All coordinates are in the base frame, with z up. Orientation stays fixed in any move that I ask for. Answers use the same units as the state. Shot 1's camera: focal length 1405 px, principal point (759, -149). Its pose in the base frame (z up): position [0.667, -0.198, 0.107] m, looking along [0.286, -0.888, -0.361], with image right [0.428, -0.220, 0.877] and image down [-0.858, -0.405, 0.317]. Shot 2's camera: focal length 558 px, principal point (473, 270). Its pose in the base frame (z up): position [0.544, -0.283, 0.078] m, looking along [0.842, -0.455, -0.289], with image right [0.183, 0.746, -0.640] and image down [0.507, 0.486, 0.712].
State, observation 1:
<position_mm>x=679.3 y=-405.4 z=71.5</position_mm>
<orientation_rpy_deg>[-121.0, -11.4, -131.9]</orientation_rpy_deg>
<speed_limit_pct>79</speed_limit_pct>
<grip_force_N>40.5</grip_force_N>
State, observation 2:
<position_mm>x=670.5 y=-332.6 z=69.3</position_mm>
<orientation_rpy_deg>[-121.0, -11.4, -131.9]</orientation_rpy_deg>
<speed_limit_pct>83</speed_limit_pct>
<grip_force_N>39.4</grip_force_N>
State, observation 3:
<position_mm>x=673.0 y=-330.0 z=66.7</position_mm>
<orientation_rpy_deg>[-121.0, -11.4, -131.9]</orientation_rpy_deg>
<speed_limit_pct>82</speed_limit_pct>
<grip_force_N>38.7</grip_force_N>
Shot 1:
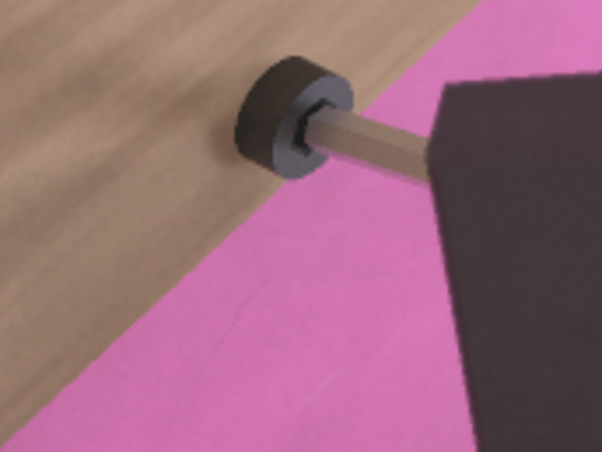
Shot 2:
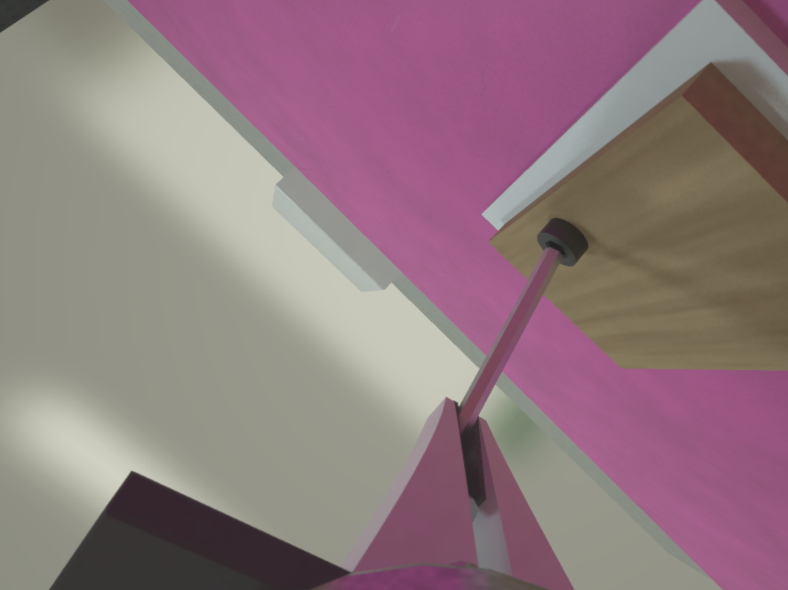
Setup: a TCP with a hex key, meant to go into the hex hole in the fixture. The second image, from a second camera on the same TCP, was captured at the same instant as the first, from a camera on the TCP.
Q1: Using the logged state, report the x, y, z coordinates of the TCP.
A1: x=673.0 y=-330.0 z=66.7

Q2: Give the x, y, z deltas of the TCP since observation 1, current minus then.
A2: x=-6.3 y=75.4 z=-4.8

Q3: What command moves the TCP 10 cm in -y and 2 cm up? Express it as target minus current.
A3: x=0.0 y=-100.0 z=20.0
